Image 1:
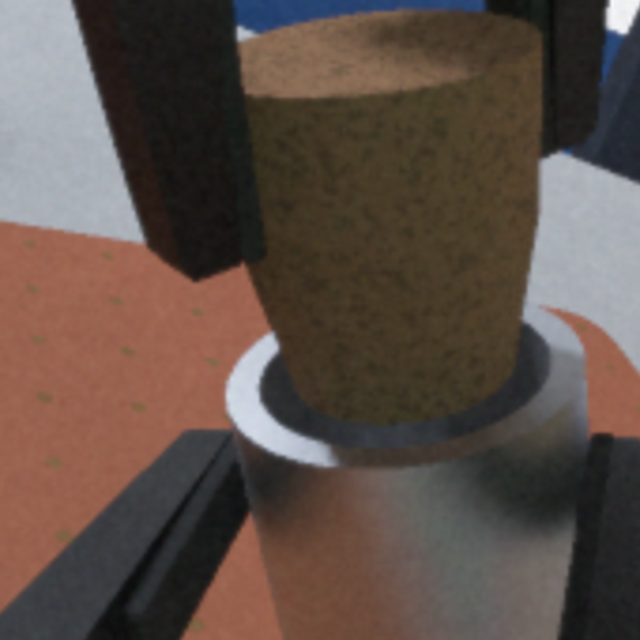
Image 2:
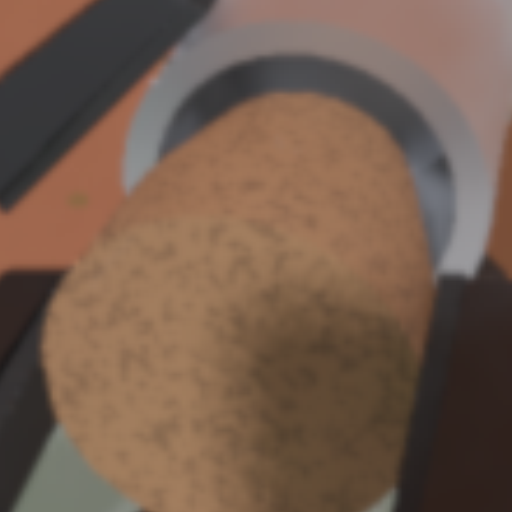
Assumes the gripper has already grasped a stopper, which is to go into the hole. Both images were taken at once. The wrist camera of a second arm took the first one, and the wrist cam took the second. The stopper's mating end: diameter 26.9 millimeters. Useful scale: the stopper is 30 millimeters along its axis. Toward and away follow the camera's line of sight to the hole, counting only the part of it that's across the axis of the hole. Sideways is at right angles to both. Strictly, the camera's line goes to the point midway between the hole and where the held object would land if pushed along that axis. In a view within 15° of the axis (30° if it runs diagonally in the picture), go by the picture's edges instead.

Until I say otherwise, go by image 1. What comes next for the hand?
It's lined up and straight, so push it straight in.
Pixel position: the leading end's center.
(404, 366)
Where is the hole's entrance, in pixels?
(404, 367)
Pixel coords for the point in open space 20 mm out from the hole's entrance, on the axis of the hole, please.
(380, 162)
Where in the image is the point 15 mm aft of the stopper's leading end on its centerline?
(387, 214)
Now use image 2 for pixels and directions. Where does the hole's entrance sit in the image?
(303, 196)
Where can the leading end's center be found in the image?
(303, 198)
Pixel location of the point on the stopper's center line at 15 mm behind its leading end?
(269, 284)
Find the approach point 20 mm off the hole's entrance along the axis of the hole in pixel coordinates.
(256, 316)
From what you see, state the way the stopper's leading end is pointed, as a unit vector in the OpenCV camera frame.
[0.00, -0.41, 0.91]
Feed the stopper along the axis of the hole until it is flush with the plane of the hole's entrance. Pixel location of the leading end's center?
(303, 197)
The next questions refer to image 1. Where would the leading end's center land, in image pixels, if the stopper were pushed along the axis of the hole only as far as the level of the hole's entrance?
(404, 367)
